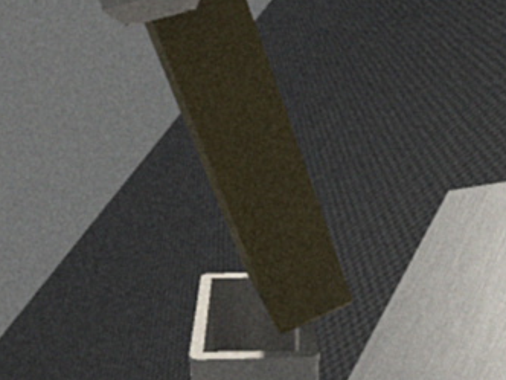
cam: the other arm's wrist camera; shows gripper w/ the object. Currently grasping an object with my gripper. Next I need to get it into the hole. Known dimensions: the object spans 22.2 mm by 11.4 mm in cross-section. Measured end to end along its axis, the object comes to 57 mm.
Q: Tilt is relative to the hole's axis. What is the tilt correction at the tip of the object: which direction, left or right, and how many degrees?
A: Left, 19°

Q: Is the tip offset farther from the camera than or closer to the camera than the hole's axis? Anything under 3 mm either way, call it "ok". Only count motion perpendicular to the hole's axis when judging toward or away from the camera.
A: ok

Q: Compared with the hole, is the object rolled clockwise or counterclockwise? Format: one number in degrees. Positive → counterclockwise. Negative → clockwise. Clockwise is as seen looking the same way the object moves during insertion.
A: 12

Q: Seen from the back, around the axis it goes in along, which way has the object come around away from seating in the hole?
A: Counterclockwise

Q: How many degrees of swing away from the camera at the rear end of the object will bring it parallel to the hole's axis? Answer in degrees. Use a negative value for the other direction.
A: 4

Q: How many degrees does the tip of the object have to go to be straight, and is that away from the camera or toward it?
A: 4°, toward the camera

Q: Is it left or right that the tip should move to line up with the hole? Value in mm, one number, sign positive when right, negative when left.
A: -7

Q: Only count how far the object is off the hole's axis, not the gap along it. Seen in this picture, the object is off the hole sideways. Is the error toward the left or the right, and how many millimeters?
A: Toward the right, 7 mm

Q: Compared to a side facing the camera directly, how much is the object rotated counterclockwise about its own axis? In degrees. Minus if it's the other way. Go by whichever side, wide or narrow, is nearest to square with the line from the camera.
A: 6
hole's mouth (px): (253, 310)
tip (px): (296, 290)
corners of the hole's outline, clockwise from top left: (211, 277), (294, 276), (306, 350), (202, 352)
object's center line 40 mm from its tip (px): (202, 44)
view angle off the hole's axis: 63 deg
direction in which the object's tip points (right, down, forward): [0.34, 0.87, 0.36]
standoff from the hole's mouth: 3 mm
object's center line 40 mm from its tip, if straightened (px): (297, 24)
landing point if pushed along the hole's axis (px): (296, 310)
